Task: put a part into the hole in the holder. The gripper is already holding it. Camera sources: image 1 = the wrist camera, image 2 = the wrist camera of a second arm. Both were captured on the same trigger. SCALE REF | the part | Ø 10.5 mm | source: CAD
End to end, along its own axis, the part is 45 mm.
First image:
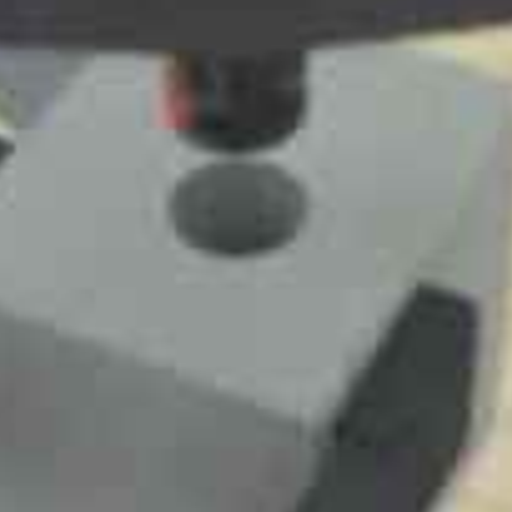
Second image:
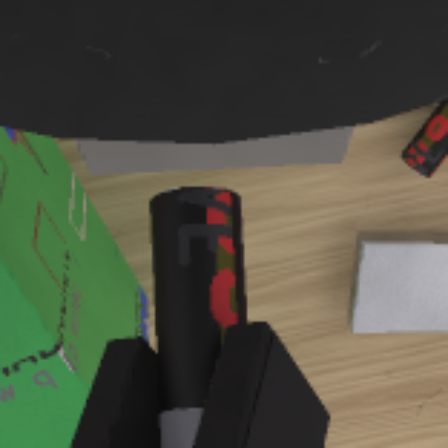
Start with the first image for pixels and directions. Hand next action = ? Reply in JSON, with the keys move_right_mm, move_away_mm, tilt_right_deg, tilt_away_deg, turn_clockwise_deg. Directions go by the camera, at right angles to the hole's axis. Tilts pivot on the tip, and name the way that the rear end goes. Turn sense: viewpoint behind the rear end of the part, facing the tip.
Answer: {"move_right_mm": -0.2, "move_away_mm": 0.3, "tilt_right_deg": 0, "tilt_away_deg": 0, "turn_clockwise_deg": 0}
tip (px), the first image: (238, 111)
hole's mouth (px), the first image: (238, 206)
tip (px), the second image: (195, 197)
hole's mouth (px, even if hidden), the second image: (194, 112)
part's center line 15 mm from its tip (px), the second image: (201, 326)
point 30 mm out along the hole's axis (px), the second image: (205, 369)
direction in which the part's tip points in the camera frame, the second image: [-0.05, -0.99, 0.11]
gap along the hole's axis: 10.1 mm
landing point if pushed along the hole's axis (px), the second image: (191, 111)
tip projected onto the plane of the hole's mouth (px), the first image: (241, 209)
